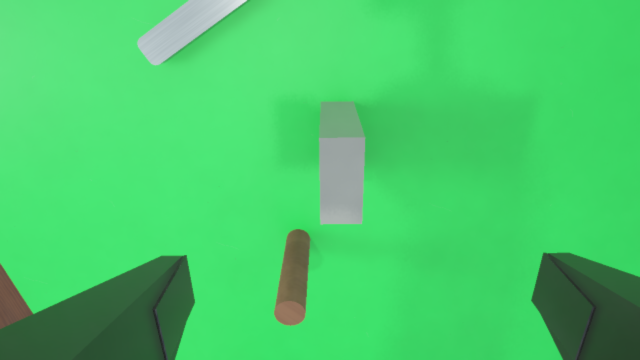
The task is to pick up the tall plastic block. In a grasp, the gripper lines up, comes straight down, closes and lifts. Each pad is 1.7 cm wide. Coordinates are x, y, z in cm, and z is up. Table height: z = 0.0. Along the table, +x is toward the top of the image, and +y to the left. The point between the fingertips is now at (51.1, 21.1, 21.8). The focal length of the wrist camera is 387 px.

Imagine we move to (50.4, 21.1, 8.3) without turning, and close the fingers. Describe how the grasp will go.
It's held firmly, and lifts cleanly.

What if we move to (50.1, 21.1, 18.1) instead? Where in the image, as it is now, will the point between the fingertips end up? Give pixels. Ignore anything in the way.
(352, 238)

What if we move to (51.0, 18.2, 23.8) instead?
(494, 335)

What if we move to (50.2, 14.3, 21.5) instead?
(591, 298)

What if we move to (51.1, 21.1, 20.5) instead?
(358, 251)
